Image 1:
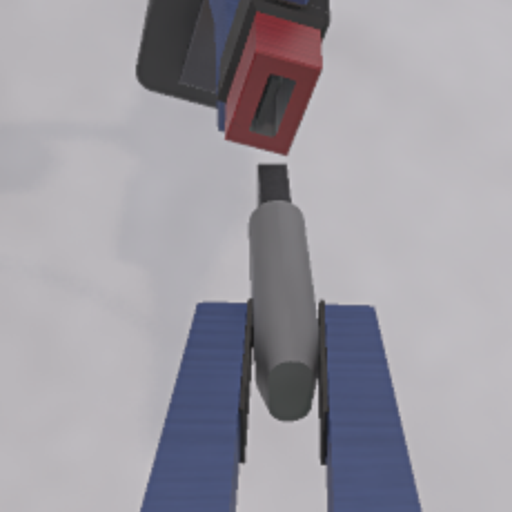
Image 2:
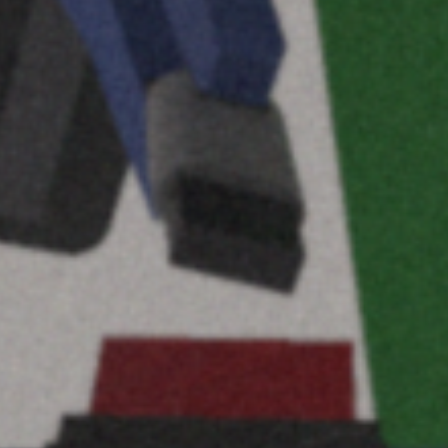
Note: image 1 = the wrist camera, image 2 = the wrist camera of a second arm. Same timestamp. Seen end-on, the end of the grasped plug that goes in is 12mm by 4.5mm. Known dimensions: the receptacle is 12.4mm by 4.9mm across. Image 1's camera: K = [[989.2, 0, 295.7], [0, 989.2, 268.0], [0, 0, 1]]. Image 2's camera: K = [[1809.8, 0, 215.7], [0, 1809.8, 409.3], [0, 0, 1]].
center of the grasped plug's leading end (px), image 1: [272, 195]
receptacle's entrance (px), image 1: [272, 106]
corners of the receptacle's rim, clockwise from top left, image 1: [269, 72], [297, 80], [274, 138], [248, 131]
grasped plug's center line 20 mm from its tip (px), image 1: [279, 276]
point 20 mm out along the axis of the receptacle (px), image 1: [272, 177]
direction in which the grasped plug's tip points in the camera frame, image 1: [-0.07, -0.61, 0.79]
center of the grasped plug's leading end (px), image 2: [237, 260]
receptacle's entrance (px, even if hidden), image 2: [227, 400]
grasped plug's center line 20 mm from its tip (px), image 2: [224, 175]
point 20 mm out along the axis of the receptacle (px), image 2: [236, 284]
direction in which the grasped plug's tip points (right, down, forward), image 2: [0.06, 0.50, -0.87]
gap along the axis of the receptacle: 24.7 mm
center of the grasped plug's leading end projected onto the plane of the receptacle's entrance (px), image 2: [227, 401]
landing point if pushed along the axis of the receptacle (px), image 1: [272, 106]

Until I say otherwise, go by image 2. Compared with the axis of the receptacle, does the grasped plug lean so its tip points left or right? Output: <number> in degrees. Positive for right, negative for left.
6

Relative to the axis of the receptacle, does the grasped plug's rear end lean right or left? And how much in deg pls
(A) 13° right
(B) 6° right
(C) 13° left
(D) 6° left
D

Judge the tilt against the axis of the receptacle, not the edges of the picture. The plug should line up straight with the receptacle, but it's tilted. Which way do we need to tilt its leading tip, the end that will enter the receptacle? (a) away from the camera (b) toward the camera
a

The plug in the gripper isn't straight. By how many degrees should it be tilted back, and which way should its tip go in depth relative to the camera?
2°, tip away from the camera

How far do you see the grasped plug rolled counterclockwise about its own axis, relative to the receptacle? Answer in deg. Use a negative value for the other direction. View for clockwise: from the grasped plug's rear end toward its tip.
17

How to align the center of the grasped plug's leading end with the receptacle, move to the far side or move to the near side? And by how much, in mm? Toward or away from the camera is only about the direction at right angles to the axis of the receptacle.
0.0 mm
